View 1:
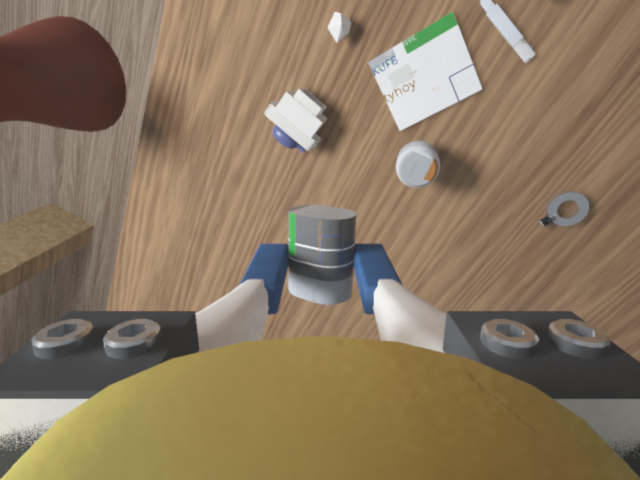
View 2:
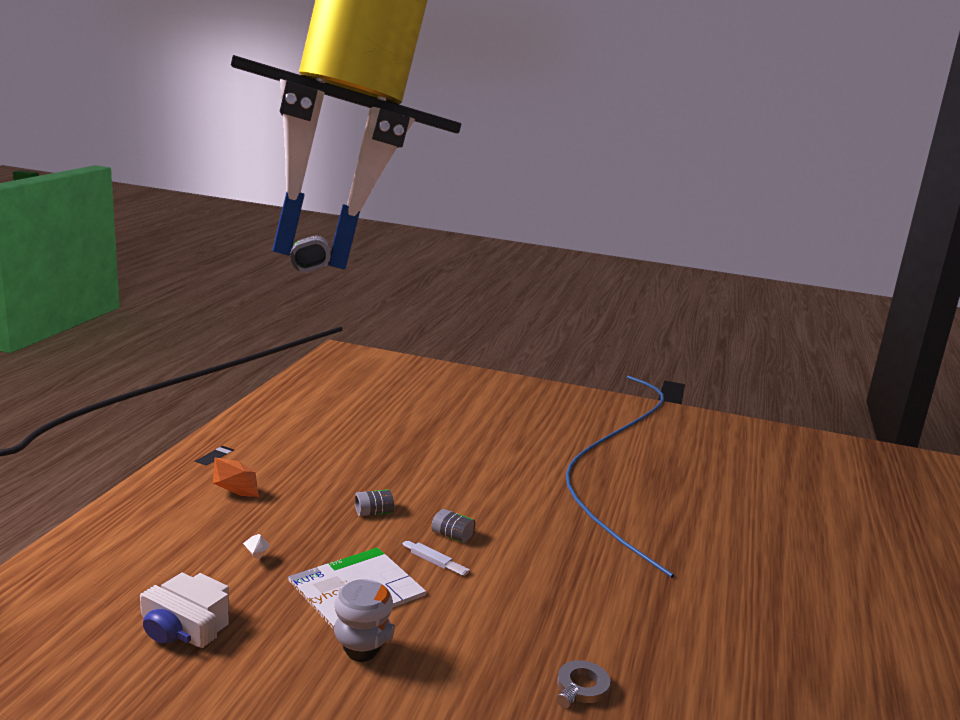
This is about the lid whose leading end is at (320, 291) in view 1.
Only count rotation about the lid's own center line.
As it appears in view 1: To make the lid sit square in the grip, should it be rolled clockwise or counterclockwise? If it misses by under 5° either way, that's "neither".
Counterclockwise
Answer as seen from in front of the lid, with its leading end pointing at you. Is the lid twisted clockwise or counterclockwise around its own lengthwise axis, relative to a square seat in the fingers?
Counterclockwise
